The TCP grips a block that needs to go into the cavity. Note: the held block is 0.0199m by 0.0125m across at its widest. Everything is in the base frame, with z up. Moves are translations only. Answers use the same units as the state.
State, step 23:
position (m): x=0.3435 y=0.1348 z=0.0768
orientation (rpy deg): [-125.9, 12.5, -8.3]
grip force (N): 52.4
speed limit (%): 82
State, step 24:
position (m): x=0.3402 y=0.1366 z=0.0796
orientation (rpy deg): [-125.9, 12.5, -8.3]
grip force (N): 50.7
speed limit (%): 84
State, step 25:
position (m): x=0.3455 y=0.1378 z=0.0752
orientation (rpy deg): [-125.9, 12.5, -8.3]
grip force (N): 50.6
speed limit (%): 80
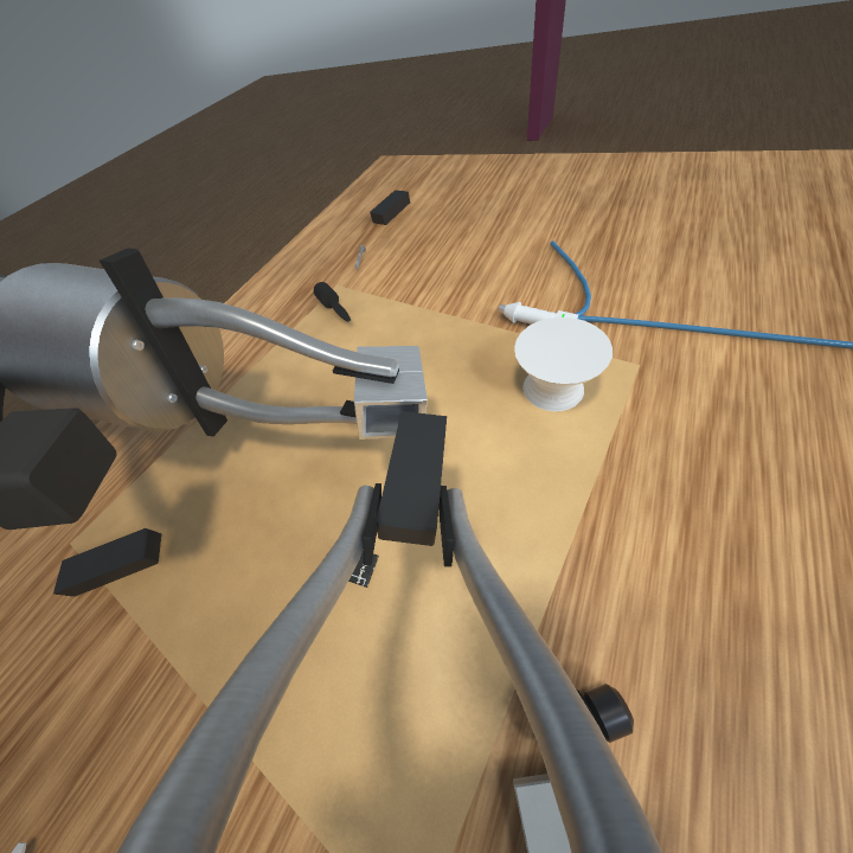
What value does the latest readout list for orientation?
[-125.9, 12.5, -8.3]
